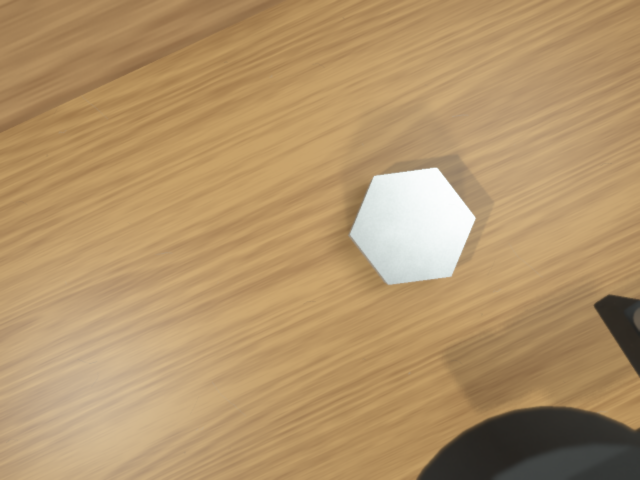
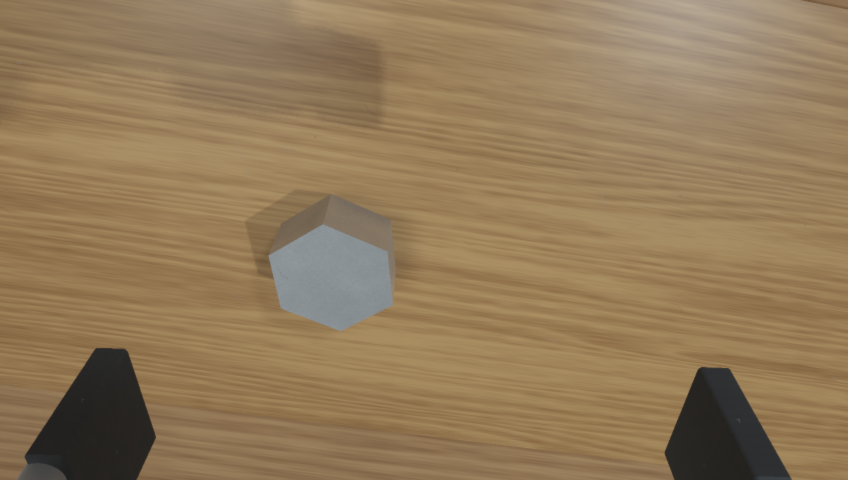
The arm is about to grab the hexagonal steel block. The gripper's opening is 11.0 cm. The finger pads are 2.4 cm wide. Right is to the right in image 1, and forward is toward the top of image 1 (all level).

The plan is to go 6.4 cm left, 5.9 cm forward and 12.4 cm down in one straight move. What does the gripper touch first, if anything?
The hexagonal steel block
